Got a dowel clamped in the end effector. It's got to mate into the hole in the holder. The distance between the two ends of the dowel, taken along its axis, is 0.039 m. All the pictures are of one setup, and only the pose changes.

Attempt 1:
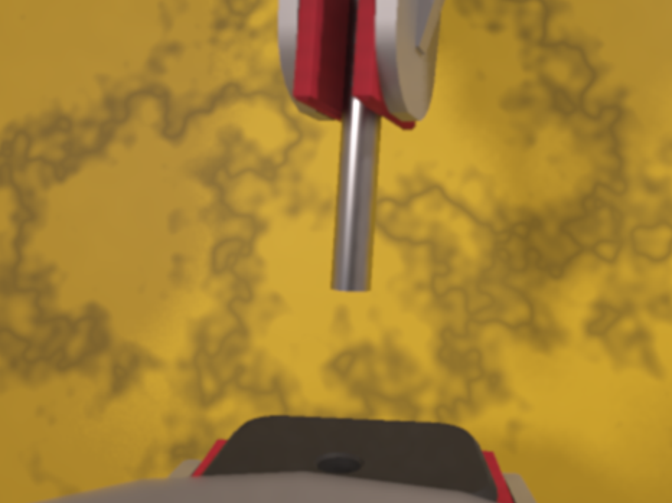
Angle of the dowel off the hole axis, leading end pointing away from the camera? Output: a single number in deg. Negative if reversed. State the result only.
0
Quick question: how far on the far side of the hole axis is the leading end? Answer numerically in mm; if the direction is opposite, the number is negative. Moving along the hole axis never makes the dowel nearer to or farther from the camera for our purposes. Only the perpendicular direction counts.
0
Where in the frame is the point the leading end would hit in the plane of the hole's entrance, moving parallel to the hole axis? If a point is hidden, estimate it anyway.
(339, 462)

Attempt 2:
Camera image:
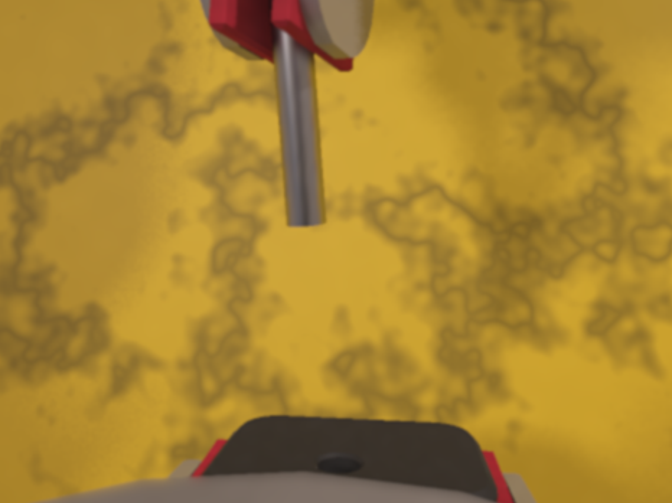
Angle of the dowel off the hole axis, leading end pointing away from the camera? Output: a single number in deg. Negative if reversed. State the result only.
8
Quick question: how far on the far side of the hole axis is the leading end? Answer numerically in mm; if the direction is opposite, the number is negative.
3
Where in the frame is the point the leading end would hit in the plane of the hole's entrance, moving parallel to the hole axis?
(290, 453)
